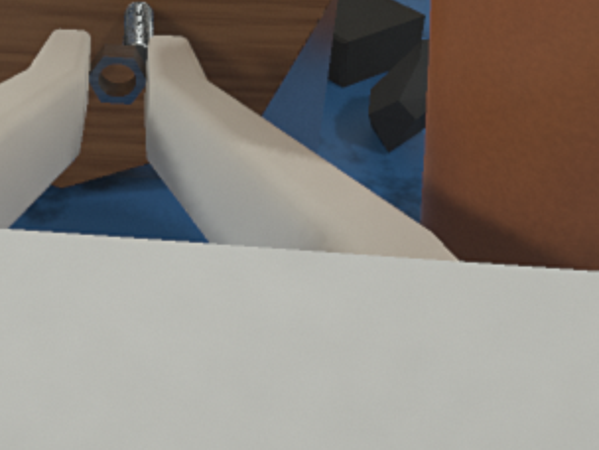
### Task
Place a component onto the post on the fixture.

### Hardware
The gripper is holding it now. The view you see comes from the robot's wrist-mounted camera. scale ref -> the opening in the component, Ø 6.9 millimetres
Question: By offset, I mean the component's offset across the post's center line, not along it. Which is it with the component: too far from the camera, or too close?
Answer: Too far from the camera, 0.9 mm.
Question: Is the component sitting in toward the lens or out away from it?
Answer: out
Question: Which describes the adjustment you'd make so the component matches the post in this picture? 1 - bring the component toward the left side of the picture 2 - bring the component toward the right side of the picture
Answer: 2
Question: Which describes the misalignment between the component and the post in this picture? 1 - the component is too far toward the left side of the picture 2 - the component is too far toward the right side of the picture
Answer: 1
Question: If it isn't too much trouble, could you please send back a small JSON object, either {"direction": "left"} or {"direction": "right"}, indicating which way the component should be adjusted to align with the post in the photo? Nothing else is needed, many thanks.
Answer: {"direction": "right"}
